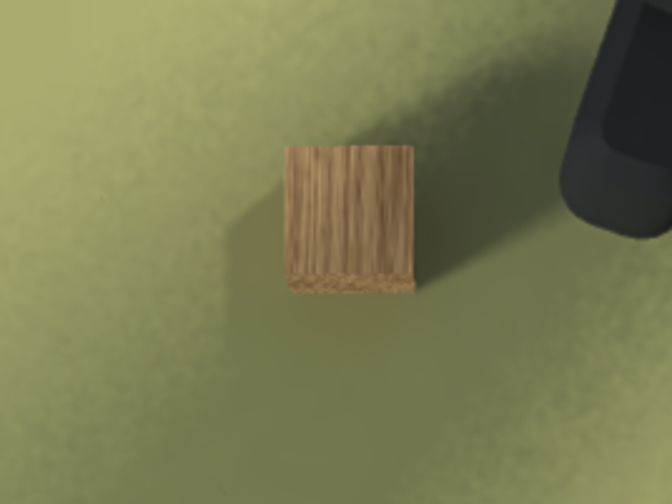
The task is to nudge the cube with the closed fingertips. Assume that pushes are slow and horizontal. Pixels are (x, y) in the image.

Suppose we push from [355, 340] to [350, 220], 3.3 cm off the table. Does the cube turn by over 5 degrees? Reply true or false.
false
